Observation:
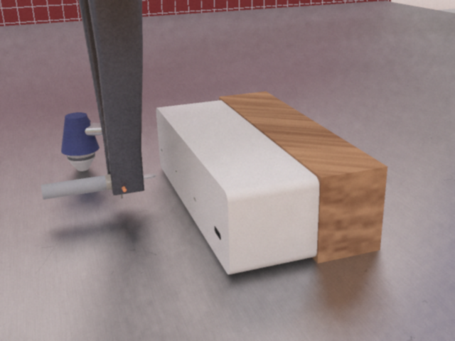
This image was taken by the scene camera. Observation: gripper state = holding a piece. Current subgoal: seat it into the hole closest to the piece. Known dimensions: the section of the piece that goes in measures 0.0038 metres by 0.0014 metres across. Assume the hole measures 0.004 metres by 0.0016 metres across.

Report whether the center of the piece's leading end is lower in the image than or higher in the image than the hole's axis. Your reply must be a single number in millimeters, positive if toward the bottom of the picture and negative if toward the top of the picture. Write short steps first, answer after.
Leading end at (156, 175), hole at (176, 172)
Gap along the axis ≈ 10.5 mm
Pushed straight in, it lands at (176, 172)
Its miss has a component of 0.0 px toward the top of the picture
Scale that way ≈ 1.94 px/mm
Offset = 0.0 / 1.94 = 0.0 mm
Answer: 0.0
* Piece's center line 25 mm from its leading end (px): (106, 182)
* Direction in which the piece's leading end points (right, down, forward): [0.95, -0.15, 0.29]
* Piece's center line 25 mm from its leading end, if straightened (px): (106, 182)
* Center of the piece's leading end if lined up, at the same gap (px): (156, 175)
